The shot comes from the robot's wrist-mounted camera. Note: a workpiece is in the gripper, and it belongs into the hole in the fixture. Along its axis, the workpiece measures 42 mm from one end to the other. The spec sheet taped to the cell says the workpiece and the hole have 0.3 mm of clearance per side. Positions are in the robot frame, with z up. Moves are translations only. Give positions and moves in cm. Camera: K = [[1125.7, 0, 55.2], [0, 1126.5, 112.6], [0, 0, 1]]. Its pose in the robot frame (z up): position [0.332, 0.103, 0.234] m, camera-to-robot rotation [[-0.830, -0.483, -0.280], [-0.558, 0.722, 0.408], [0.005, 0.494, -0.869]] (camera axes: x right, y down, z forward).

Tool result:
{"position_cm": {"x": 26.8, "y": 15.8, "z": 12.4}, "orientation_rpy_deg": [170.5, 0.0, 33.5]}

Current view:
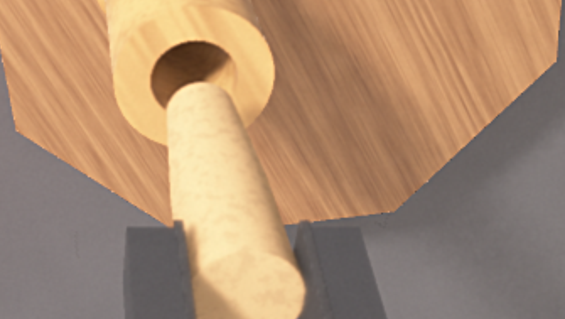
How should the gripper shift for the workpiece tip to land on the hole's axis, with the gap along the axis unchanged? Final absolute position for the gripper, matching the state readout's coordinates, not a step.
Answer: {"x": 26.8, "y": 15.8, "z": 12.4}
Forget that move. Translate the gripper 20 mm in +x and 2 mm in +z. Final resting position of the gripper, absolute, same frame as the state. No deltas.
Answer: {"x": 28.8, "y": 15.8, "z": 12.6}
